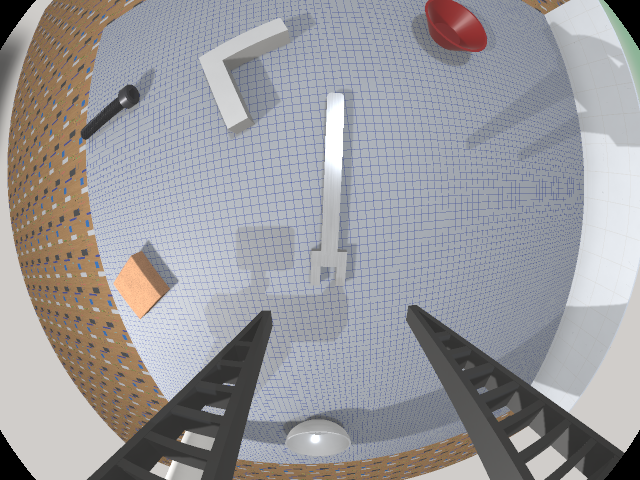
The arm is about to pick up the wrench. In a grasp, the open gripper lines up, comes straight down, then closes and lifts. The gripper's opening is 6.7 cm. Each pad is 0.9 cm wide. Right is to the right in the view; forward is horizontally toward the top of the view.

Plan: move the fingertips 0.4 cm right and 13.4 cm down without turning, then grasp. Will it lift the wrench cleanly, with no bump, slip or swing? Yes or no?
Yes

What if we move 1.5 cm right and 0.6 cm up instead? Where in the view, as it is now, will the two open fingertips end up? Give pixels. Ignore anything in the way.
(301, 325) and (437, 316)

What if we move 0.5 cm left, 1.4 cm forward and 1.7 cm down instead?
(266, 278) and (392, 275)

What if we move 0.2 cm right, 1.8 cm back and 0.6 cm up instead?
(278, 354) and (409, 347)
